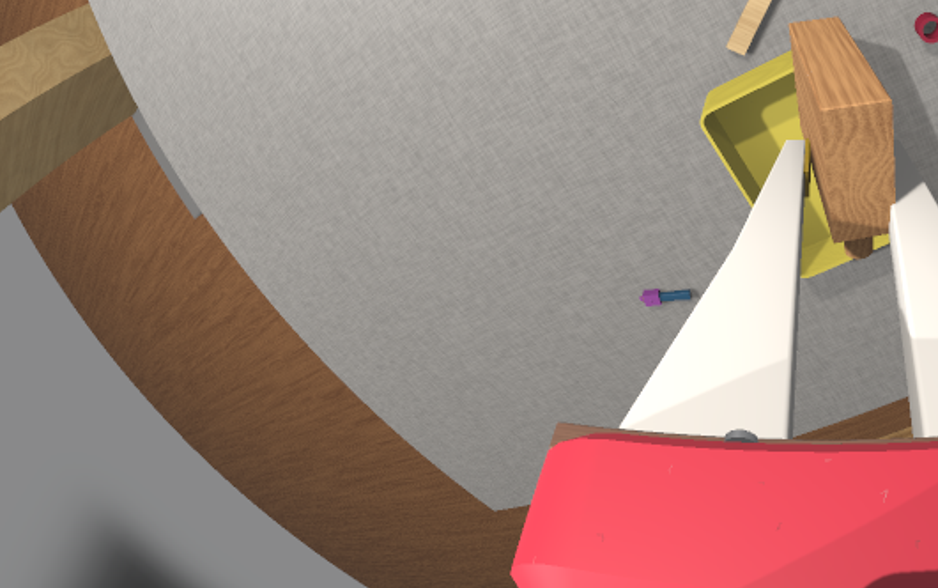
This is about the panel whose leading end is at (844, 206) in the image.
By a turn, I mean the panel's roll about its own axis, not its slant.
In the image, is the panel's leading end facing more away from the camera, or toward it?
away
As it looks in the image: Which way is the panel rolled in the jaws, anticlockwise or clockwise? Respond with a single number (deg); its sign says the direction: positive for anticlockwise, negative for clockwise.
10
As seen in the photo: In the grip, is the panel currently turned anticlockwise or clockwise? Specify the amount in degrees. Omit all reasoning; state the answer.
anticlockwise, 10°
